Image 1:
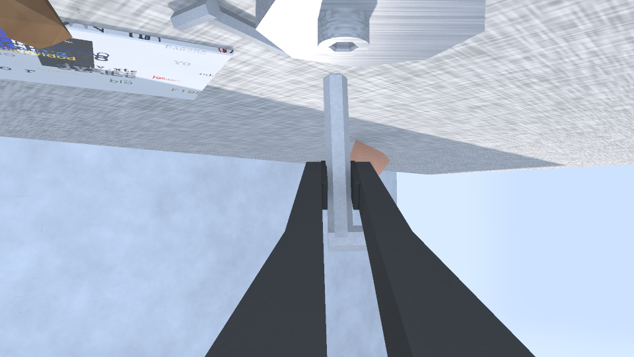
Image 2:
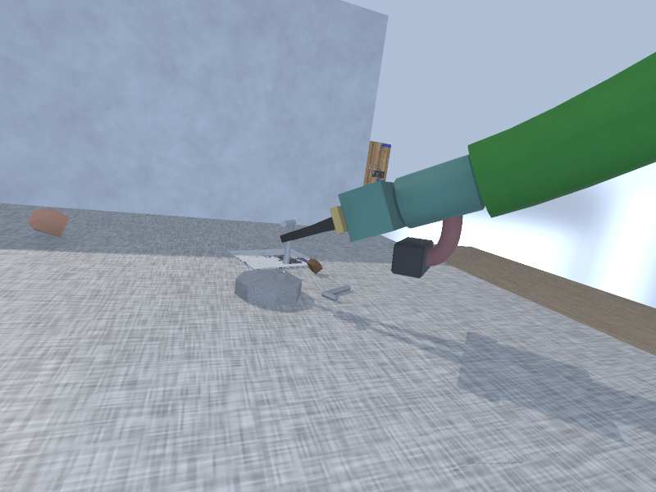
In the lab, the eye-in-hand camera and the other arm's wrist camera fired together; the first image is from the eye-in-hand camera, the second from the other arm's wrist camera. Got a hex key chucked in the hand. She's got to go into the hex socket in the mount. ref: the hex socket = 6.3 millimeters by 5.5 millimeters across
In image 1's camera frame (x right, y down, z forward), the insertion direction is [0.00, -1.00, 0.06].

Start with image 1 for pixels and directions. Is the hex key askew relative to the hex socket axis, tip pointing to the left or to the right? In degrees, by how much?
2° left

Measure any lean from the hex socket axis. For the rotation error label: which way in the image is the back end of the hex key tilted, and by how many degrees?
Right, 2°

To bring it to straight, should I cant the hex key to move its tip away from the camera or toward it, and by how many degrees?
Tip toward the camera, 4°

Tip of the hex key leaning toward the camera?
No

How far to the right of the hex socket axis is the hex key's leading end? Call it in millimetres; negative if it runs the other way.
-2

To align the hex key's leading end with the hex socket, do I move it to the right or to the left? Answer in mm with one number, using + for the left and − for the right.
-2

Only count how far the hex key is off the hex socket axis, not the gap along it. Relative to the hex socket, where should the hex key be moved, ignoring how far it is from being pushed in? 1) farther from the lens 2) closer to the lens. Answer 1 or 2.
1

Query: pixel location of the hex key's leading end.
(335, 76)

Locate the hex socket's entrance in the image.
(343, 47)

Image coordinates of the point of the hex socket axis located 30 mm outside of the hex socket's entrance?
(344, 164)

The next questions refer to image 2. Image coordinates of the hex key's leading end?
(285, 263)

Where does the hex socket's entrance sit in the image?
(281, 271)

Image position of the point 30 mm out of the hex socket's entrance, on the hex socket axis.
(284, 240)

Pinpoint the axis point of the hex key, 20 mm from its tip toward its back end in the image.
(288, 243)

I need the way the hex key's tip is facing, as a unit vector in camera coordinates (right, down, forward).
[-0.18, 0.95, 0.26]

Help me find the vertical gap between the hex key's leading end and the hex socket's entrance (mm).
8

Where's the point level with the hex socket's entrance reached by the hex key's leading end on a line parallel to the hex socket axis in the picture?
(284, 271)

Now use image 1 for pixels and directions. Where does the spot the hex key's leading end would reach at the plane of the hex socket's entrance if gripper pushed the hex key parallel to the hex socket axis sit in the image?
(334, 43)
